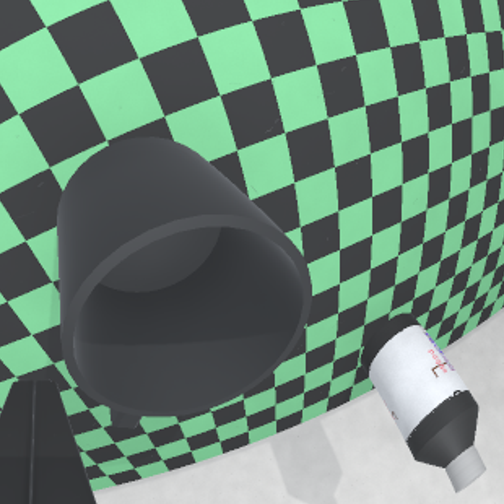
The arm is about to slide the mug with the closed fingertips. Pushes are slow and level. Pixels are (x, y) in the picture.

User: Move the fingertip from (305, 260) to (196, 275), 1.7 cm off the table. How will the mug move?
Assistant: It slides, and turns clockwise by about 10° (seen from above).
